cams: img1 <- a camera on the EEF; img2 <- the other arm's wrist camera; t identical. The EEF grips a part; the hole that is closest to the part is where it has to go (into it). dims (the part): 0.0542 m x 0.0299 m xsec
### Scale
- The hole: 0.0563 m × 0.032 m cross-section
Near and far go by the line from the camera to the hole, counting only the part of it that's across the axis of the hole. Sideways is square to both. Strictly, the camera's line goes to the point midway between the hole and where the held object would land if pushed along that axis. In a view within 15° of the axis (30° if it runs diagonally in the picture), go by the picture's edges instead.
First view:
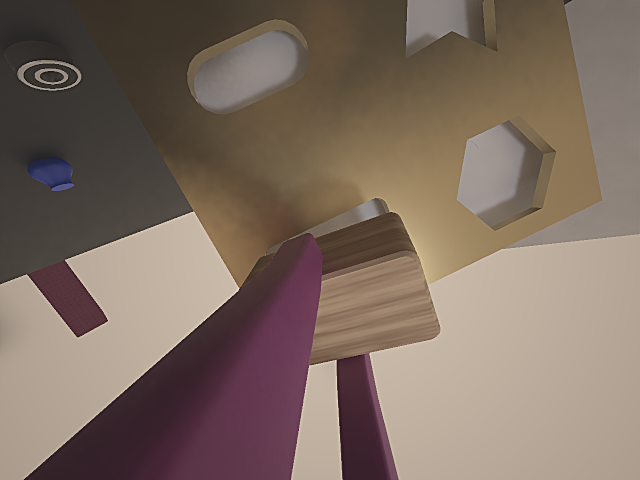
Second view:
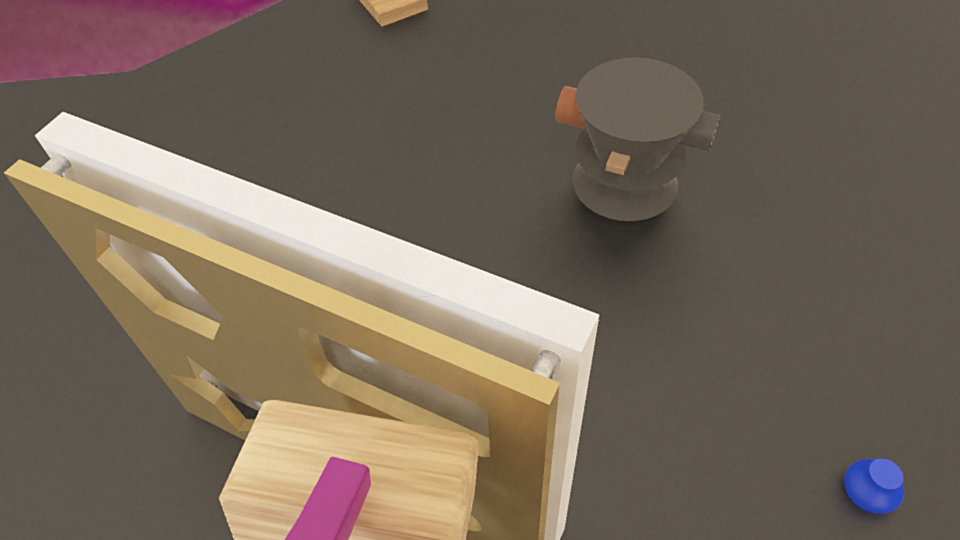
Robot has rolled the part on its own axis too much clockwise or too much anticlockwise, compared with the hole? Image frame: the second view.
clockwise
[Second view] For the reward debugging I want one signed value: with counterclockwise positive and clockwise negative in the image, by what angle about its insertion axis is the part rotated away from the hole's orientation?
-2°
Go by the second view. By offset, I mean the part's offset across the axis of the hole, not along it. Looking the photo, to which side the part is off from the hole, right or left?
Right
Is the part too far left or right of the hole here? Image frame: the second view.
right
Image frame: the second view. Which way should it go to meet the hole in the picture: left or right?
Left
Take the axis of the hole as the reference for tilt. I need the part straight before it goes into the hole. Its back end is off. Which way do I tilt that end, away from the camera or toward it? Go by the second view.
Away from the camera.
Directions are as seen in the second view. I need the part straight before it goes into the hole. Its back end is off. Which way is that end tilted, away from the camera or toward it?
Toward the camera.
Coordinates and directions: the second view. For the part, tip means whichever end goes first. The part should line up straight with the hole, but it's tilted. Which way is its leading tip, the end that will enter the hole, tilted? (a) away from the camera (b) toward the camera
a
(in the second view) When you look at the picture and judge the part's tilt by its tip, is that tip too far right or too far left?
The tip is too far left.
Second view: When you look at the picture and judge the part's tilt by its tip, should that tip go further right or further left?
The tip should go further right.
